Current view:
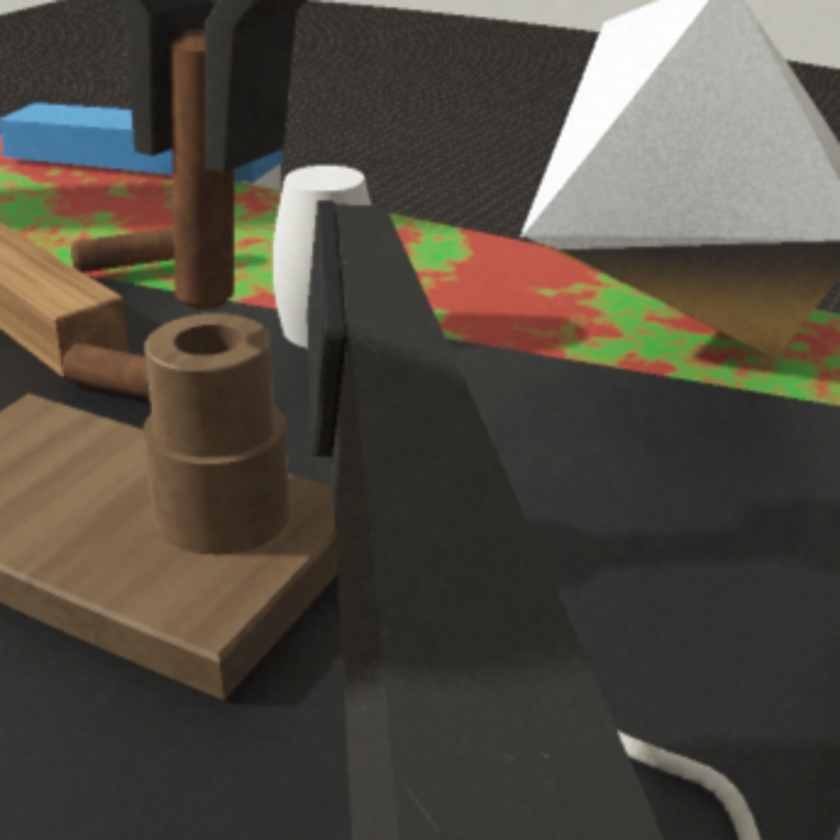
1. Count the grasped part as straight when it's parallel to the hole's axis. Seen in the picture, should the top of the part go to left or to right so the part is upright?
left

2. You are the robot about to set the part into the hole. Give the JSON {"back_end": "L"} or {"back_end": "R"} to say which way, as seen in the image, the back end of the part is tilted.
{"back_end": "R"}
